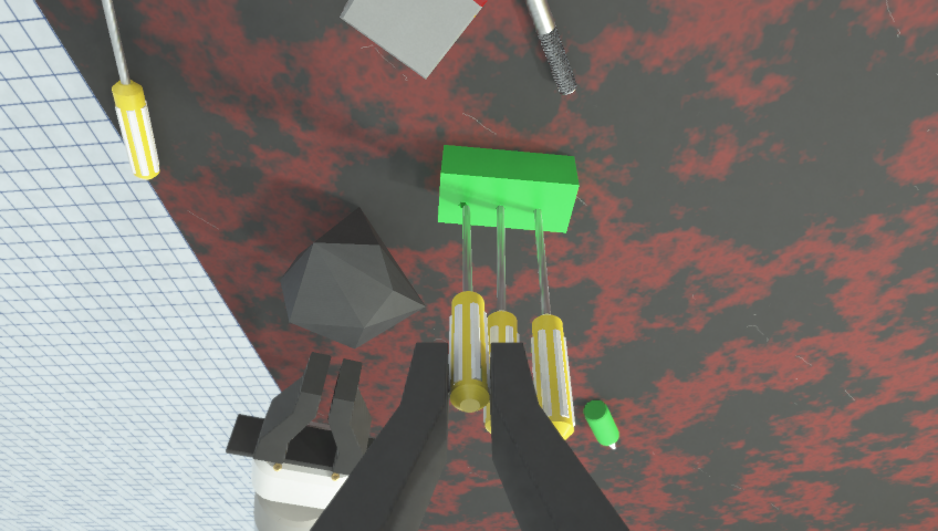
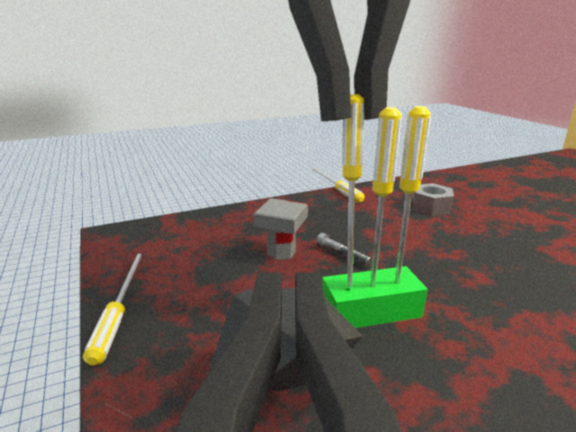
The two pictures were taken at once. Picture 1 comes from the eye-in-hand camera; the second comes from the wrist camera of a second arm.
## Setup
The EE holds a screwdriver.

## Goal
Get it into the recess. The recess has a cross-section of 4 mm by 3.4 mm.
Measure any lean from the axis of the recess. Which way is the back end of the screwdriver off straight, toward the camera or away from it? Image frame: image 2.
Away from the camera, by 11°.

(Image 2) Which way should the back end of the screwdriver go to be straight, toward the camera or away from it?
Toward the camera, by 11°.

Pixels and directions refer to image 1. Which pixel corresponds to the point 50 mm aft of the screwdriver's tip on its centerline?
(467, 269)

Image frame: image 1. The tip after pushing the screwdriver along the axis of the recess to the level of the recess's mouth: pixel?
(466, 205)

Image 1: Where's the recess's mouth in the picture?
(463, 205)

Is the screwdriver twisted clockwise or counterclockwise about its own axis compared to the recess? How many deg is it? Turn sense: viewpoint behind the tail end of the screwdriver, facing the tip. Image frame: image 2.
Hard to tell from this view: probably between 11° clockwise and 30° counterclockwise. I'd look again from closer, or from another side.

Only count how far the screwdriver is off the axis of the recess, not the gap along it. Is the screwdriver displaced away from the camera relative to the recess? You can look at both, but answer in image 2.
Yes

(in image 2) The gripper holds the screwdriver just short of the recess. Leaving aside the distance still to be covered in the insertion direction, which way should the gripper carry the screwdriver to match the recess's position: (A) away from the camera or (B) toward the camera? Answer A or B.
B

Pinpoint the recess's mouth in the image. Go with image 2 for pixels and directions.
(347, 289)

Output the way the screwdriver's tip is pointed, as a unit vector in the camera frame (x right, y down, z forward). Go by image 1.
[-0.01, -0.56, 0.83]

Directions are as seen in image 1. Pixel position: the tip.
(466, 208)

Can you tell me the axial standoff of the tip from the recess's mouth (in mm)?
2.2 mm

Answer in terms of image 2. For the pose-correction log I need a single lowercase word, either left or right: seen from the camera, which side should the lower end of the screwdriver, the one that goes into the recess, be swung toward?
left

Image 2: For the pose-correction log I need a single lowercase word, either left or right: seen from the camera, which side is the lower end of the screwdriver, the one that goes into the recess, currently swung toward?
right

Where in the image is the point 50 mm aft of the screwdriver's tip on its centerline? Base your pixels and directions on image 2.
(351, 210)

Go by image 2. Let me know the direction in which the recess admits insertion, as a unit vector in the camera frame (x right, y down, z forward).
[0.00, 0.91, 0.42]

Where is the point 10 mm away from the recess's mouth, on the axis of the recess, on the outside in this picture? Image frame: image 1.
(462, 219)

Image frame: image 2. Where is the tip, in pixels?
(349, 286)

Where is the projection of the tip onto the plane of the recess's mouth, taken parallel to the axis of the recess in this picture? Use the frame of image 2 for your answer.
(349, 288)

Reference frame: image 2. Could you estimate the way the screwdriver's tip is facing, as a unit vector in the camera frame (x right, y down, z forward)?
[0.01, 0.97, 0.23]

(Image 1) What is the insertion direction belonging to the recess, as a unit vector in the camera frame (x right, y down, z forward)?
[0.03, -0.71, 0.70]

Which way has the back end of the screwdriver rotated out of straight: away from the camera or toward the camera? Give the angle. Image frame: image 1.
Toward the camera, 11°

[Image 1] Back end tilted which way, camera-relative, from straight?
Toward the camera.

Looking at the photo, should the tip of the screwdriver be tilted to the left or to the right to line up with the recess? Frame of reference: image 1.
To the right.

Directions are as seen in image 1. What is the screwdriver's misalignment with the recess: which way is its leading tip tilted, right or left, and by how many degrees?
Left, 2 degrees
